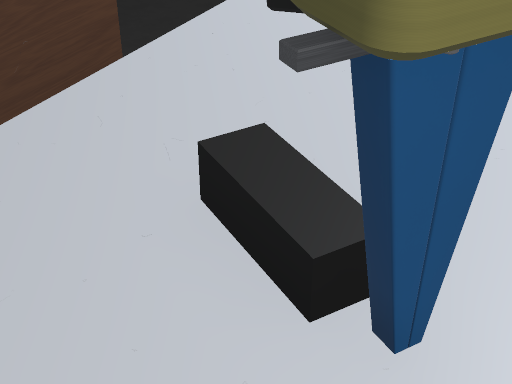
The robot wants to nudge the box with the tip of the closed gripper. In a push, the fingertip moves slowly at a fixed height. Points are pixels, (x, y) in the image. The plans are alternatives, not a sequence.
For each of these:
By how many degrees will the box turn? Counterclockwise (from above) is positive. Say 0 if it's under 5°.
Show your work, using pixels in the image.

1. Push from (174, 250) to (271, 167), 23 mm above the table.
Center of mass: (284, 212)
Looking along the push, its line passes 19 mm left of the center of mass.
Pushing on the left turns it clockwise.
Answer: -34

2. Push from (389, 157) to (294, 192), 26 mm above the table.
Center of mass: (284, 212)
Looking along the push, its line passes 1 mm left of the center of mass.
That leaves almost no lever to turn it.
Answer: 0

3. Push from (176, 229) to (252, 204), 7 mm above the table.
Center of mass: (284, 212)
Looking along the push, its line passes 24 mm left of the center of mass.
Pushing on the left turns it clockwise.
Answer: -25

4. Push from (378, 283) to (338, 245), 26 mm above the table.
Center of mass: (284, 212)
The line of the push goes through the center of mass.
That leaves almost no lever to turn it.
Answer: 0

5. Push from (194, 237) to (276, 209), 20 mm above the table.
Center of mass: (284, 212)
The line of the push goes through the center of mass.
That leaves almost no lever to turn it.
Answer: 0
